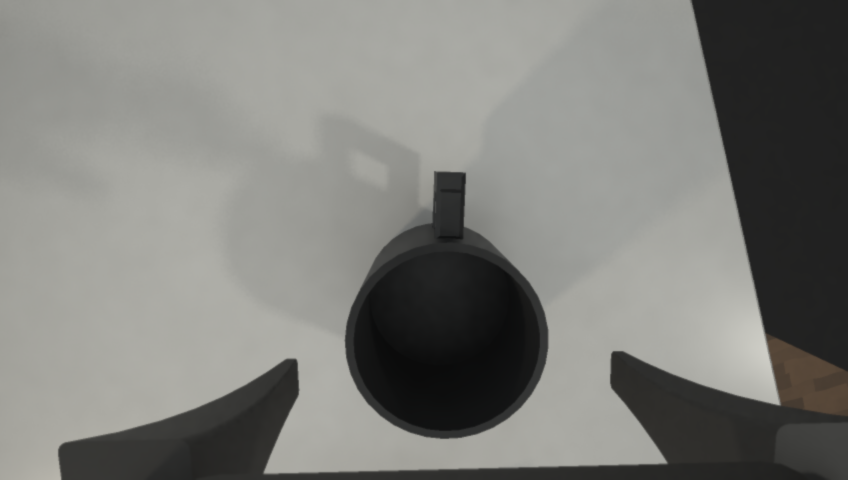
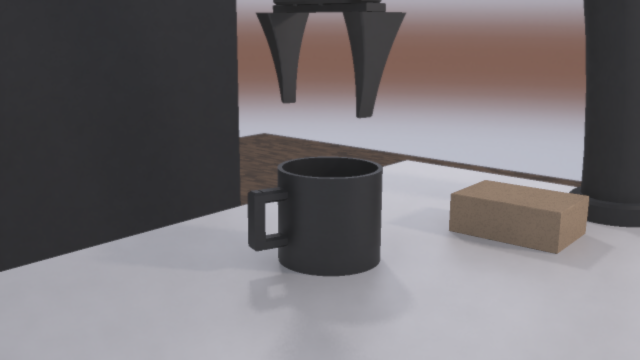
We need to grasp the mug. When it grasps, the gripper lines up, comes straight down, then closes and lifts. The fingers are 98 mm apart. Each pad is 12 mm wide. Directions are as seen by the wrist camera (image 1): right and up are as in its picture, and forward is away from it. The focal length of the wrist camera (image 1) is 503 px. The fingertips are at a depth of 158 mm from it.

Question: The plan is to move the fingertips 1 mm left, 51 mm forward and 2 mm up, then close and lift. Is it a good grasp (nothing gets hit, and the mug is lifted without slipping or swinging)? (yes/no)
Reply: yes

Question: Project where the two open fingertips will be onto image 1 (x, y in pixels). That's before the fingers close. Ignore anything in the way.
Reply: (326, 337) and (563, 331)

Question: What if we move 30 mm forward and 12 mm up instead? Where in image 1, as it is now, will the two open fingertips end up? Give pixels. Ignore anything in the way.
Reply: (318, 321) and (580, 315)

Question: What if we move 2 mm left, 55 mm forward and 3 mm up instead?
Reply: (326, 333) and (557, 327)
